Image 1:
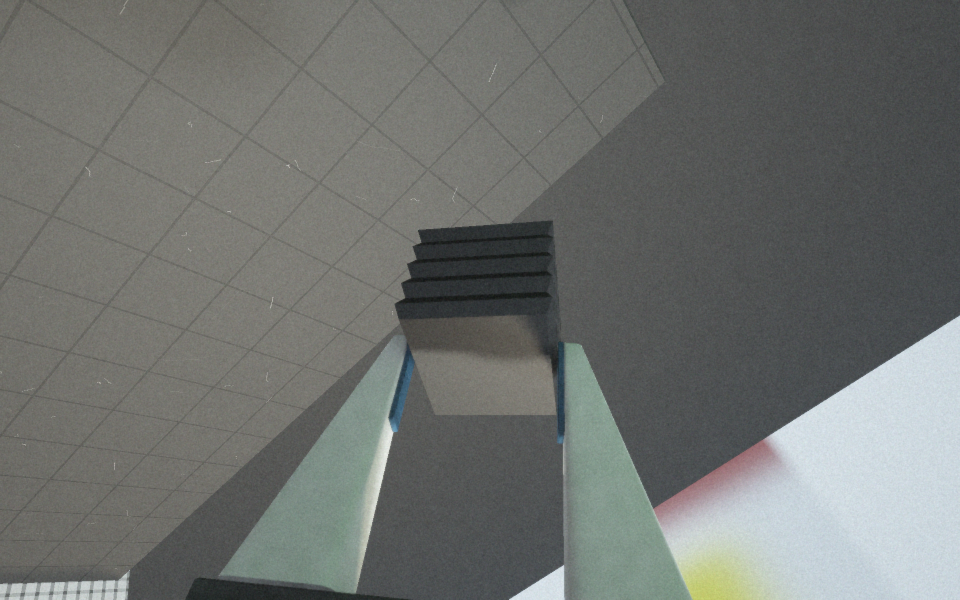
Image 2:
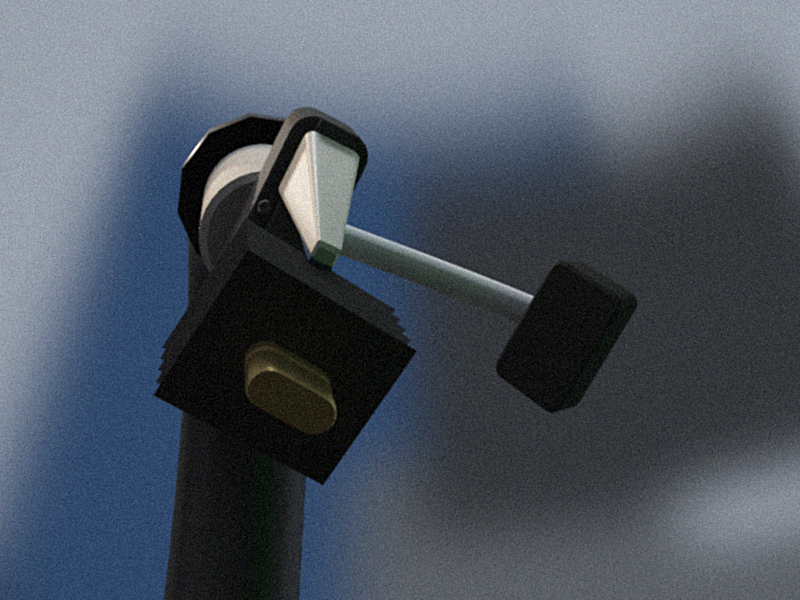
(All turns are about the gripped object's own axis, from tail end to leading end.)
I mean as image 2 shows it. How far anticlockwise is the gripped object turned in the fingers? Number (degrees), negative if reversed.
-6.6

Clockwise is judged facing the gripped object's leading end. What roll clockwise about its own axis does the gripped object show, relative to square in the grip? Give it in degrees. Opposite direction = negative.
6.6

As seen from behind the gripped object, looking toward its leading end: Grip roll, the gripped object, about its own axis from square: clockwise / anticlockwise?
anticlockwise
